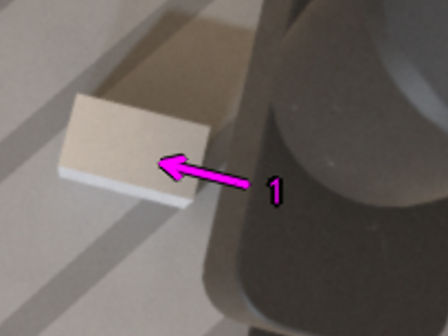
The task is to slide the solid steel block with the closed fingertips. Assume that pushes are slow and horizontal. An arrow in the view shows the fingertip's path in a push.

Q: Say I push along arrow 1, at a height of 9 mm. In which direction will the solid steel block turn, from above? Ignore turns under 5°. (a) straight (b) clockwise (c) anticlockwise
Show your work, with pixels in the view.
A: The push goes from (246, 184) to (163, 163).
In the view, it goes mostly left.
The center of mass is at (131, 152).
The push's line passes through the center of mass.
Pushing left, through the center of mass, slides it with almost no turn.
Answer: a
